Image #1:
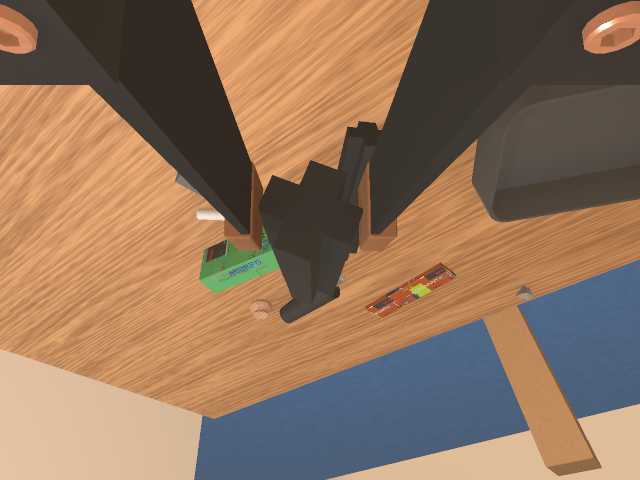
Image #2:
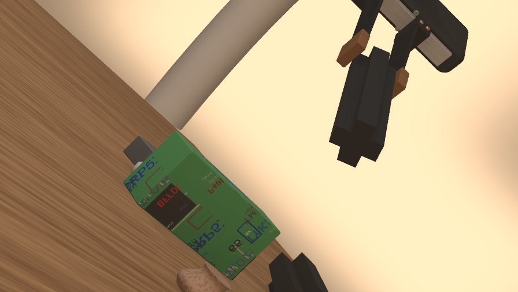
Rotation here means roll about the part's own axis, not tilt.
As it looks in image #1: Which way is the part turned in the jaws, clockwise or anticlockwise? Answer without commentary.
Clockwise

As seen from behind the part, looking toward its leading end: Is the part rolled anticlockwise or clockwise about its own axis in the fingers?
Clockwise

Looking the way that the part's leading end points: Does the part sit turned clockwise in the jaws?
Yes

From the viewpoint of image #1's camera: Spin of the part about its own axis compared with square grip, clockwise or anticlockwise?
Clockwise
